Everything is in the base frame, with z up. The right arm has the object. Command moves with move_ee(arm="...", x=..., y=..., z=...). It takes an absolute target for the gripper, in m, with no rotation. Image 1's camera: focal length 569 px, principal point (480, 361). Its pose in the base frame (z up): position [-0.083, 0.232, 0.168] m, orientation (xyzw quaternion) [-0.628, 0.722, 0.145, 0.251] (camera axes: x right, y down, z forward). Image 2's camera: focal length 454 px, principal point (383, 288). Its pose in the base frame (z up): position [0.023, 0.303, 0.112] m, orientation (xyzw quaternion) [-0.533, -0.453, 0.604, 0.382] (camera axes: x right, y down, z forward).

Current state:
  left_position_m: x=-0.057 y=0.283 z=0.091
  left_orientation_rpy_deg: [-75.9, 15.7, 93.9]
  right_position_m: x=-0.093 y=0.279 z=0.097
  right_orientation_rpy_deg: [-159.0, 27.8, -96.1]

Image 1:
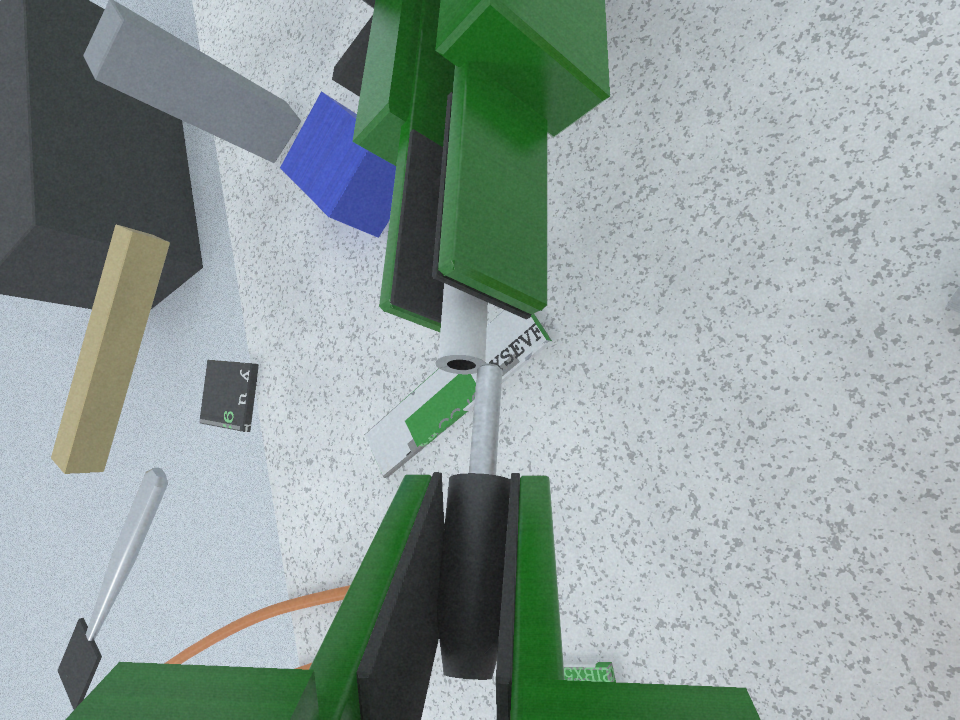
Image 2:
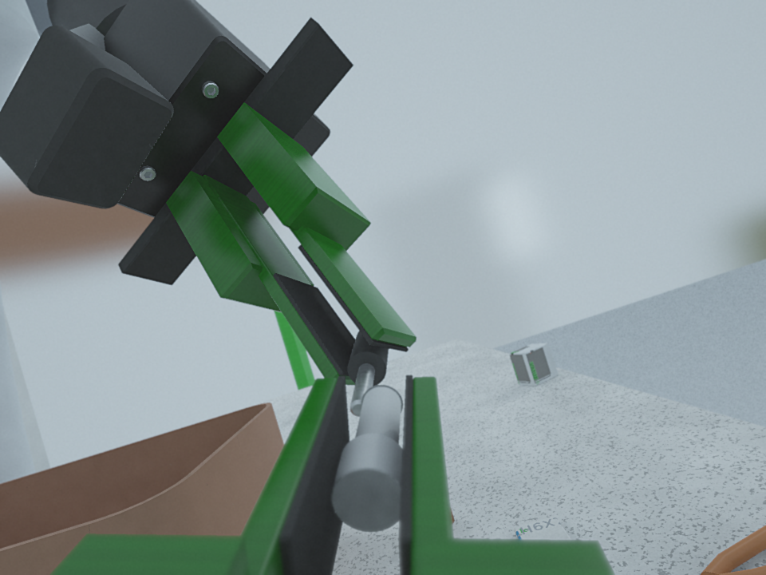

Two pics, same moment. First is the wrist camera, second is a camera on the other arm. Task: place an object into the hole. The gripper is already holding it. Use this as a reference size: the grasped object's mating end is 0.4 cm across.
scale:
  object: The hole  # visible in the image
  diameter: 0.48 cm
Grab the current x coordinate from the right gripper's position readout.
-0.093

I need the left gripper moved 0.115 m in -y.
move_ee(arm="left", x=-0.057, y=0.168, z=0.091)

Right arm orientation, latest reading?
[-159.0, 27.8, -96.1]
